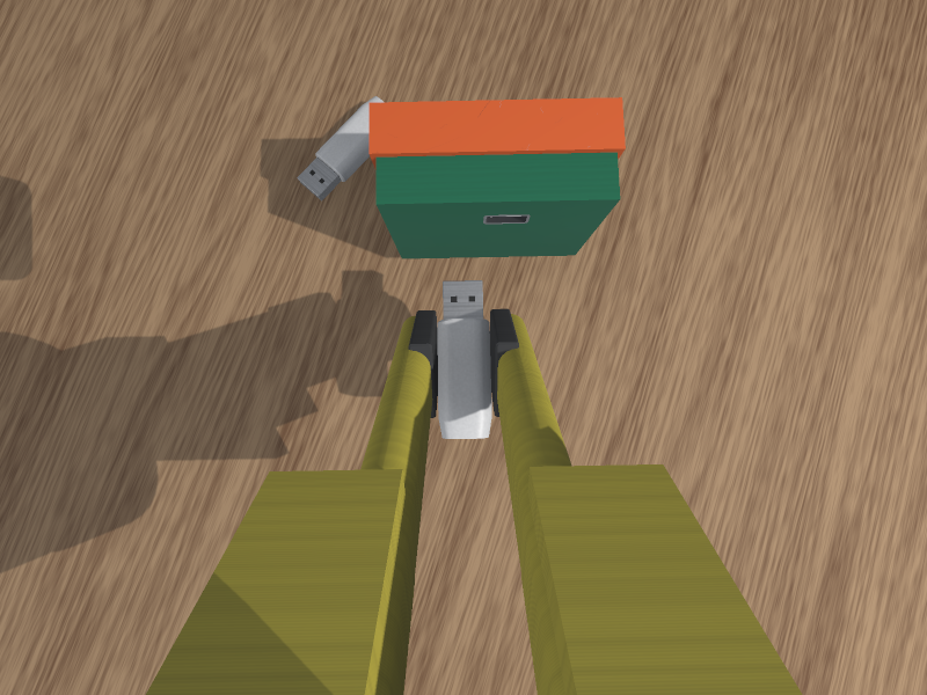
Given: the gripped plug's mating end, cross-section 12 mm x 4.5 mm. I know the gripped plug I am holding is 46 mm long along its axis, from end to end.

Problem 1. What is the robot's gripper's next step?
Shift the gripped plug 14 mm right and 1 mm closer to the camera. Then slide it straight in.
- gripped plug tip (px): (462, 282)
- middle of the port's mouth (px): (506, 219)
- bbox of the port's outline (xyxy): [485, 215, 527, 223]
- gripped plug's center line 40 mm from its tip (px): (465, 415)
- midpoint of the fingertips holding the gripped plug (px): (463, 343)
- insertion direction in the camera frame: [-0.02, -0.99, 0.11]
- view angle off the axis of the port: 67°
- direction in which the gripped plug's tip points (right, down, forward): [-0.02, -0.99, 0.11]
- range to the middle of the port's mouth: 13.5 cm
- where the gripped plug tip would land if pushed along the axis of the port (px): (461, 222)
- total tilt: 0°
